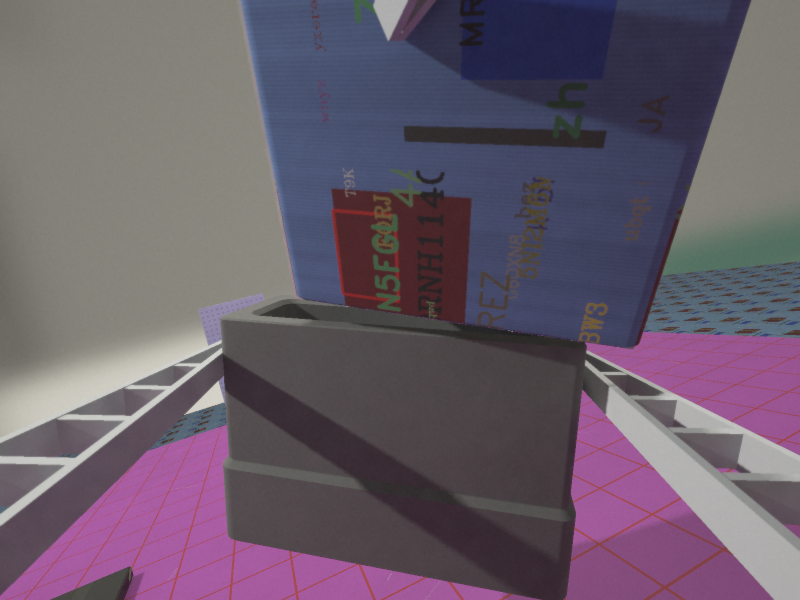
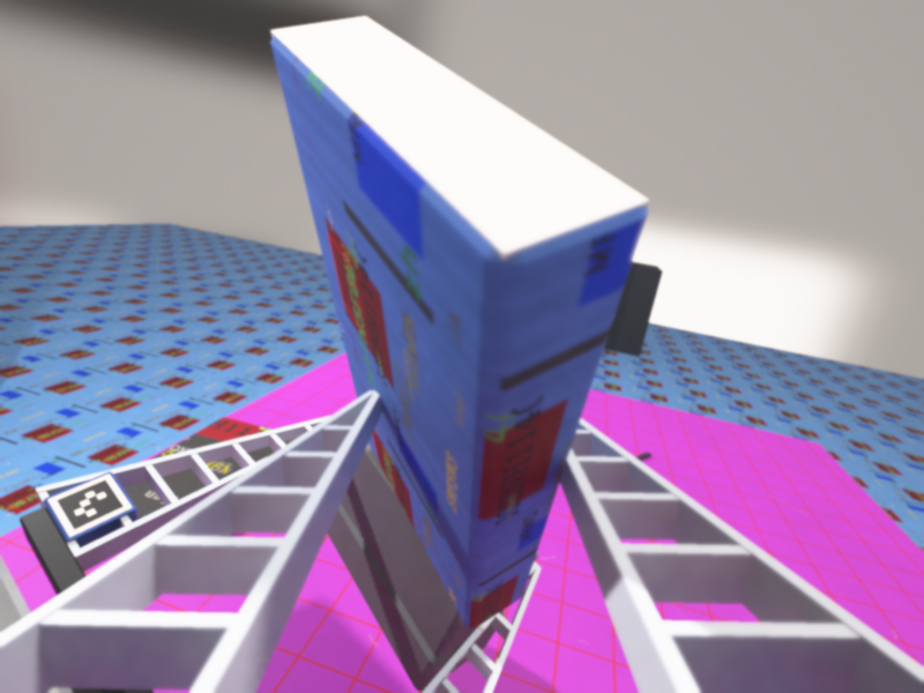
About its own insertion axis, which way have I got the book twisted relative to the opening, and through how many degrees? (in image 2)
Clockwise, through 6 degrees.
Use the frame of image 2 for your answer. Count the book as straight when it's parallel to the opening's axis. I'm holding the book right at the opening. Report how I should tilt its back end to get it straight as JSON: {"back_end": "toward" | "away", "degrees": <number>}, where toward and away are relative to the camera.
{"back_end": "away", "degrees": 18}
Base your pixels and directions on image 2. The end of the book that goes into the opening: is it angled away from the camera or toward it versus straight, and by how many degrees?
Away from the camera, 18°
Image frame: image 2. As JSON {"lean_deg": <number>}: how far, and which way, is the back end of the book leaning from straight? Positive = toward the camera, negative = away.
{"lean_deg": 18}
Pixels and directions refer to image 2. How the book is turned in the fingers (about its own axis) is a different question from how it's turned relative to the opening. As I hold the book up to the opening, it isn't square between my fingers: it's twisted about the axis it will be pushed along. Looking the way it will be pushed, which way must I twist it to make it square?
Clockwise
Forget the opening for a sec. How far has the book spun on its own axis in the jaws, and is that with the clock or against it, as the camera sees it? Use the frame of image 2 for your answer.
31 degrees against the clock
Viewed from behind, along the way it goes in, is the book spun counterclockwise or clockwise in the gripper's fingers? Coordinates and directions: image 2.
counterclockwise
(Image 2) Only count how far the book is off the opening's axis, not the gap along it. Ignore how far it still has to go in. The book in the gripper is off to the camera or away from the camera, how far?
To the camera, 17 mm.
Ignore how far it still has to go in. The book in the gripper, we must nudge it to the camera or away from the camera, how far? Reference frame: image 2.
Away from the camera, 17 mm.
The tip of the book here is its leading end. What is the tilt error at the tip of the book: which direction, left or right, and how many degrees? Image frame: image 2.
Right, 11°
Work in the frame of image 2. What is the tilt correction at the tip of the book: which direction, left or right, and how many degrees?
Left, 11°
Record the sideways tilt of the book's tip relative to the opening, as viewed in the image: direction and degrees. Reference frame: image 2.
Right, 11°
